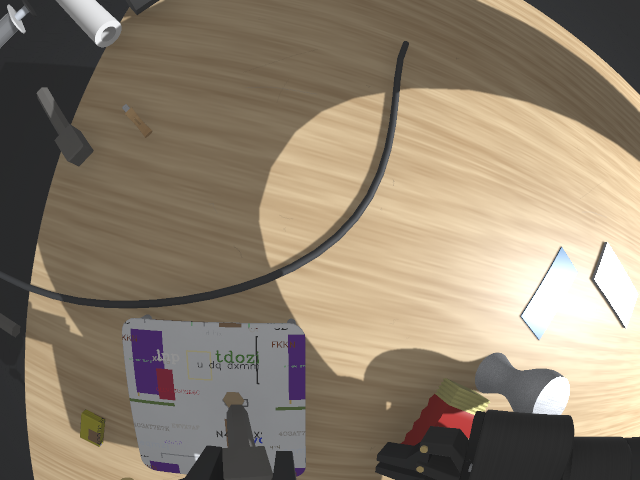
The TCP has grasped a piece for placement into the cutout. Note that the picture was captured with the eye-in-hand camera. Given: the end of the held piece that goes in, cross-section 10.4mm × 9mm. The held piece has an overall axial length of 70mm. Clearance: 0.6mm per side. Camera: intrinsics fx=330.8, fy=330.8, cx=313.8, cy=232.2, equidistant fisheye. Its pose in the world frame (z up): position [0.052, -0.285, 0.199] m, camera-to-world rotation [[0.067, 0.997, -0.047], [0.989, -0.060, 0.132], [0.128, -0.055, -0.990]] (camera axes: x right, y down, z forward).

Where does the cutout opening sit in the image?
(233, 401)
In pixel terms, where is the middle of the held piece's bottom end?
(236, 412)
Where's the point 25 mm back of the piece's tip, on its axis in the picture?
(240, 434)
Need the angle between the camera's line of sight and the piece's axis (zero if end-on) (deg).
23
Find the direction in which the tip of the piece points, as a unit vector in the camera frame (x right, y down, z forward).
[-0.27, 0.14, 0.95]
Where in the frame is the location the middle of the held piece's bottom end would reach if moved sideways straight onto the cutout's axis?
(231, 410)
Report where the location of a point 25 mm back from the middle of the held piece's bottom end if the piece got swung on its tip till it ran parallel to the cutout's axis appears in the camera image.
(231, 439)
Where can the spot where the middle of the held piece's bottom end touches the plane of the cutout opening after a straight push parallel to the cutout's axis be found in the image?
(238, 402)
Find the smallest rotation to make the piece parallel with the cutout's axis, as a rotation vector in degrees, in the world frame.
[9, 4, 0]
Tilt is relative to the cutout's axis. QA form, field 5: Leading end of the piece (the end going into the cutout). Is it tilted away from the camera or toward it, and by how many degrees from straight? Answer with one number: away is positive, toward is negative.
7°
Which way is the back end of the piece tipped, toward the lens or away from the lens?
Toward the lens
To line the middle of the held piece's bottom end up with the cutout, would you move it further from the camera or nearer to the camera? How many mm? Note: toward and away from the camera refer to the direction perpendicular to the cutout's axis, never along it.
0 mm
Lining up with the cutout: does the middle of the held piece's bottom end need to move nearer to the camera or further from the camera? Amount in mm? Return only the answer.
0 mm
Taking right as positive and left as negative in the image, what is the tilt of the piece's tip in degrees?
-7°
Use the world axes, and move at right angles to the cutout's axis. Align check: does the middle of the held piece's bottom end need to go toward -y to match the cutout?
yes
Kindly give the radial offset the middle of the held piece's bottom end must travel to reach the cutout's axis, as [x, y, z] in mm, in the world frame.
[-1.2, -2.7, 0.0]
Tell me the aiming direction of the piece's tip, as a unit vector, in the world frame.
[0.07, -0.15, -0.99]
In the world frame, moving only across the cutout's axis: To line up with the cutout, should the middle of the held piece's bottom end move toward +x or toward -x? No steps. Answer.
-x
